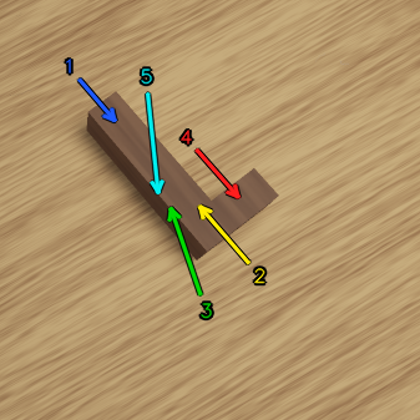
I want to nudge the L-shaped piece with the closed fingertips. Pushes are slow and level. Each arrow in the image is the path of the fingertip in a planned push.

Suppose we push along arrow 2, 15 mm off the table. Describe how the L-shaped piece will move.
It slides along with almost no turn.
